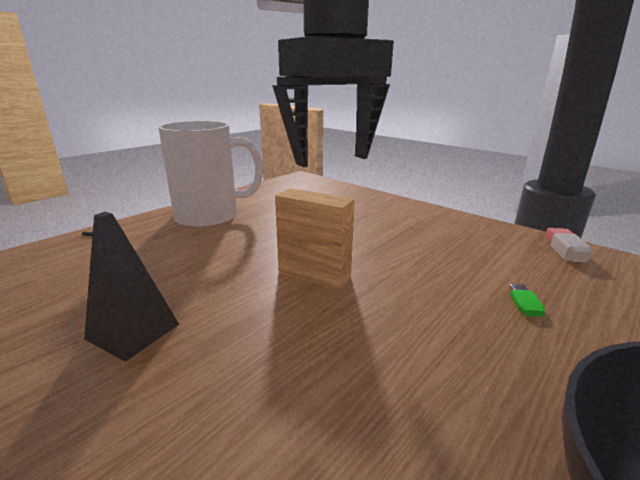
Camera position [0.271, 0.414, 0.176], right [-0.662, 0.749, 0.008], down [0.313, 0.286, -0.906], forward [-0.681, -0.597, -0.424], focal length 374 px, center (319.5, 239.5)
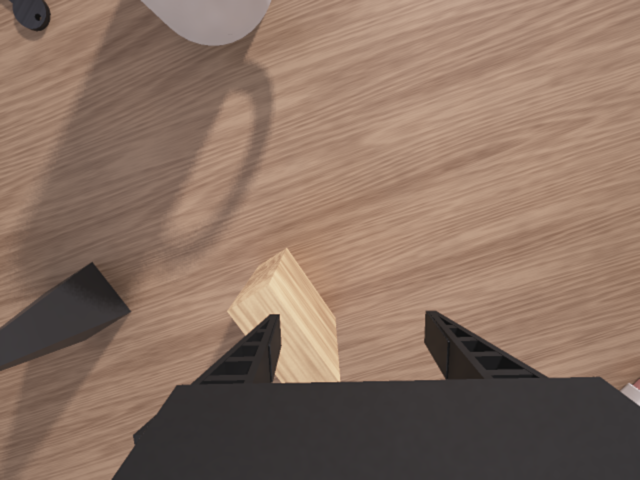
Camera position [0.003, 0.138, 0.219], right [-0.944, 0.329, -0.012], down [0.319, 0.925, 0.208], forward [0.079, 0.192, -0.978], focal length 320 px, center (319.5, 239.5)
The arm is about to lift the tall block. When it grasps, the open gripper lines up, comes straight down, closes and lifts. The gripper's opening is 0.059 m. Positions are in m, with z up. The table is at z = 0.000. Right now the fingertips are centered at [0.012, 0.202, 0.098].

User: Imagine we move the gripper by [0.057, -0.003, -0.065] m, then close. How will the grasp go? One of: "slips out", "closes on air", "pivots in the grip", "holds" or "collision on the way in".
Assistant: collision on the way in

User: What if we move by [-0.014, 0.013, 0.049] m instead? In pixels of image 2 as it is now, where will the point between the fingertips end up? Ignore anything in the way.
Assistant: [435, 443]

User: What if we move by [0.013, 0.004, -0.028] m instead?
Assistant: [324, 316]
